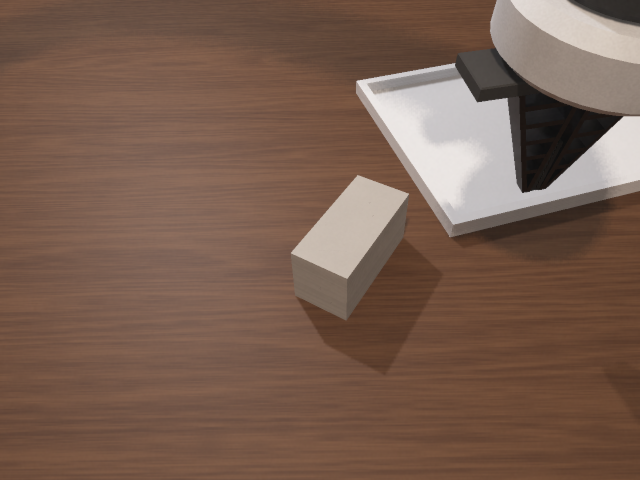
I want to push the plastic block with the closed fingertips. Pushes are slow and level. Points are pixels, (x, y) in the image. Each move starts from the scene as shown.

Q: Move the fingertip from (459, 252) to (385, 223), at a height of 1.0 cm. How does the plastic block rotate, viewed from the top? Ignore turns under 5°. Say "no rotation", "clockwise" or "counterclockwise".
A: counterclockwise

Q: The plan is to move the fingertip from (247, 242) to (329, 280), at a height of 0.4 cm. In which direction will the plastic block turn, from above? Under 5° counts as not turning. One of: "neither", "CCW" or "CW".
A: CCW

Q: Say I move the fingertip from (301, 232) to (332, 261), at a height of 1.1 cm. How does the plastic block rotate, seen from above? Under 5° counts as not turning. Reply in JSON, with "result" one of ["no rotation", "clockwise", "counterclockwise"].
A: {"result": "counterclockwise"}

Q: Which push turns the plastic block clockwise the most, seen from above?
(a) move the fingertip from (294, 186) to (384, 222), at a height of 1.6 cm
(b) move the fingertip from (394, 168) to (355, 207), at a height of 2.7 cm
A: (a)

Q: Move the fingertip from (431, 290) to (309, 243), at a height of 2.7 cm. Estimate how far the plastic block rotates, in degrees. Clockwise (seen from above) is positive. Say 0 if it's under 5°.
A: 48

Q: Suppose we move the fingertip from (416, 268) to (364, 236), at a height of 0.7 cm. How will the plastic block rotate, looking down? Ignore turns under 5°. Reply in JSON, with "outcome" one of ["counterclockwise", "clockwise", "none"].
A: {"outcome": "counterclockwise"}
